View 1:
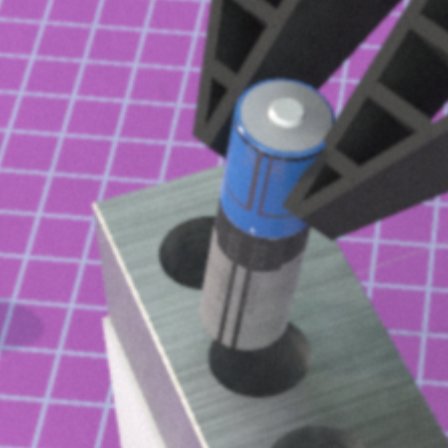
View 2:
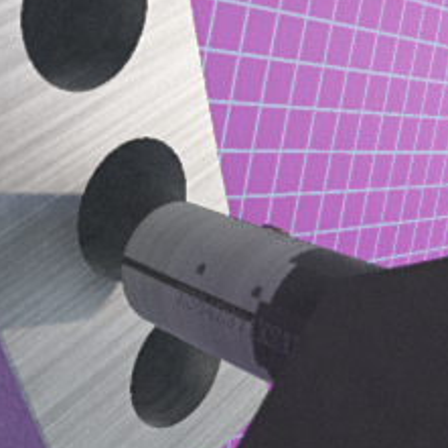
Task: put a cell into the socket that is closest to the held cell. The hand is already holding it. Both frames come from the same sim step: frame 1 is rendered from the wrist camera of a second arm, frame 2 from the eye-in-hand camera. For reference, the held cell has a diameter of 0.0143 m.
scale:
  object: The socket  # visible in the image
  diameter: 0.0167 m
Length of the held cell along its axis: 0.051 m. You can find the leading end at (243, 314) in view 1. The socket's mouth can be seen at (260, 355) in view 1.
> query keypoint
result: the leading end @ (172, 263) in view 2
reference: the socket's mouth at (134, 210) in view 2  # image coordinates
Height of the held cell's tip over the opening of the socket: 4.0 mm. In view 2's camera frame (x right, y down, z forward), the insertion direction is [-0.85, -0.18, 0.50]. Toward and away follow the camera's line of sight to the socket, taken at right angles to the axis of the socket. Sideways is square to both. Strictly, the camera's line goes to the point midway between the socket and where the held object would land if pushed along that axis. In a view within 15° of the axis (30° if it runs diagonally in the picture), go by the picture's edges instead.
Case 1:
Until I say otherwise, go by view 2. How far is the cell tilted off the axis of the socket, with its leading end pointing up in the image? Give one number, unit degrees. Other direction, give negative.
0
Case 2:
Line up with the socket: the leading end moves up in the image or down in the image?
Up
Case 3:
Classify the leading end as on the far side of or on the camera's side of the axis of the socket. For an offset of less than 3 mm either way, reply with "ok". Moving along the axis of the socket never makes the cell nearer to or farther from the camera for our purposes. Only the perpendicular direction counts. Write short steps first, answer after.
View 2: leading end at (172, 263), socket at (134, 210)
View 1: leading end at (243, 314), socket at (260, 355)
Let g be the gap along the axis, d the offset away from view 2's camera, and s the offset downward in view 2
s ≈ 3.8 mm
In view 2 it looks 6.1 mm out along the axis: 0.73 g + 0.69 d - 0.02 s = 6.1
In view 1 it looks -2.2 mm across the axis (right is positive): -0.87 d + 0.49 s = -2.2
Solving: g = 4.0 mm, d = 4.7 mm
Answer: Far side
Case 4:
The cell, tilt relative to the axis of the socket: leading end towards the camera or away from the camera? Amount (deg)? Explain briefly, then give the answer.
Leading end at (172, 263)
20 mm back along its center line: (294, 314)
If it were straight, that would be at (314, 322)
The difference has a component of 19.1 px towards the camera
At about 5.34 px/mm, that's 19.1 / 5.34 = 3.6 mm
Its back end leans asin(3.6 / 20) = 10° that way, so its leading end points away from the camera
Answer: 10° away
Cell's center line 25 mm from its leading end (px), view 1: (263, 221)
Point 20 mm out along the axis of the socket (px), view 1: (255, 275)
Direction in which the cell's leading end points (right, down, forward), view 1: [-0.18, 0.61, 0.77]
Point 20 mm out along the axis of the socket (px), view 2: (272, 265)
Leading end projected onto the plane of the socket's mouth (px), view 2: (148, 252)
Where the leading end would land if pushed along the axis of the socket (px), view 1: (244, 329)
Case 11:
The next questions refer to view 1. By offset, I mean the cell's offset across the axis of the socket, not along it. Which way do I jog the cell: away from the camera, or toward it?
toward
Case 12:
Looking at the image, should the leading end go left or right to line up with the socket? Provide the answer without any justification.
Right
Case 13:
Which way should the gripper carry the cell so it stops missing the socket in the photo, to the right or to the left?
It should carry it to the right.
